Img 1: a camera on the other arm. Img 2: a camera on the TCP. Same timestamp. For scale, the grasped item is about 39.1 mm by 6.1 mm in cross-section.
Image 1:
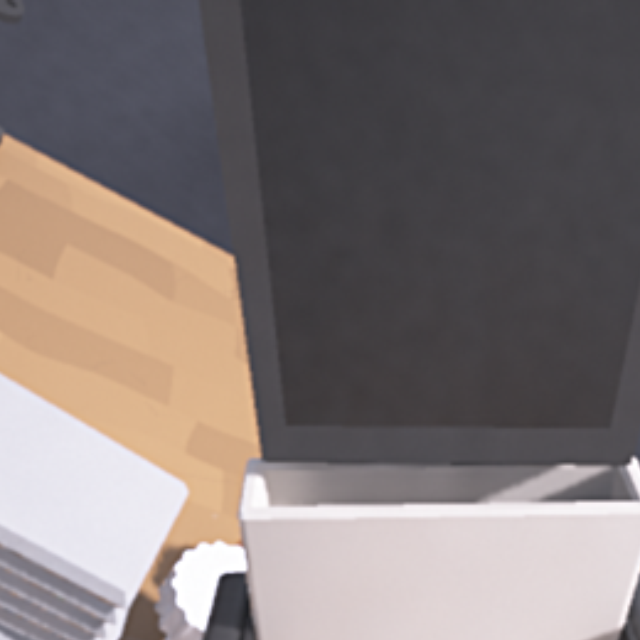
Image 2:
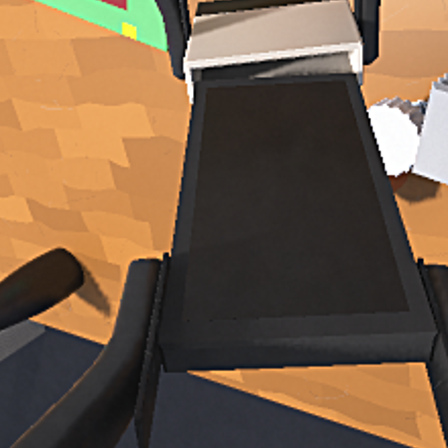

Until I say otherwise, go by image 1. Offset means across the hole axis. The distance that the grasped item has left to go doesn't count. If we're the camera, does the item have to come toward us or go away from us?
toward us
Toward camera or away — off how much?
2.4 mm away from the camera.
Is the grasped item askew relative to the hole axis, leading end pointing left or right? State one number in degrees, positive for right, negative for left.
+1
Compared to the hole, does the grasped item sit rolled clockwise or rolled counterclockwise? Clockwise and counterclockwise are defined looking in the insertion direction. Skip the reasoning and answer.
Clockwise
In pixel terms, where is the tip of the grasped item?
[444, 452]
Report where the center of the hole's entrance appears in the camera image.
[444, 481]
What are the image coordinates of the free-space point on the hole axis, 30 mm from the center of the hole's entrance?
[465, 185]
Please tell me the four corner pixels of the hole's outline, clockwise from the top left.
[263, 465], [619, 461], [635, 498], [258, 503]
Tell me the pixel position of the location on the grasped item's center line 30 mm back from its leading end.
[458, 147]
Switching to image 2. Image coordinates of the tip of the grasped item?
[275, 87]
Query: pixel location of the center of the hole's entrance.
[274, 74]
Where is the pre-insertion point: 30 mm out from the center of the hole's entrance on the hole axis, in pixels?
[276, 129]
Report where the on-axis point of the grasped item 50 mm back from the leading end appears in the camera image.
[284, 196]
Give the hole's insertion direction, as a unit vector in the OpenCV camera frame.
[0.01, -0.64, 0.77]
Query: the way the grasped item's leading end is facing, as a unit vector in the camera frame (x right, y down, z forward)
[-0.01, -0.64, 0.76]
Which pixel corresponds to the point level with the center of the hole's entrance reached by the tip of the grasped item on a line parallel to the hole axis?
[275, 83]
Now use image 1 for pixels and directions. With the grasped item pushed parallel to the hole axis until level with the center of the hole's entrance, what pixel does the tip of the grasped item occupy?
[443, 469]
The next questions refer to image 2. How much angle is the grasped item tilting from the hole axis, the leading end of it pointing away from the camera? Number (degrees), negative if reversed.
-1
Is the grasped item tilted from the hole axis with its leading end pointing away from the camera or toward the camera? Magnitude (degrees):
Toward, 1°
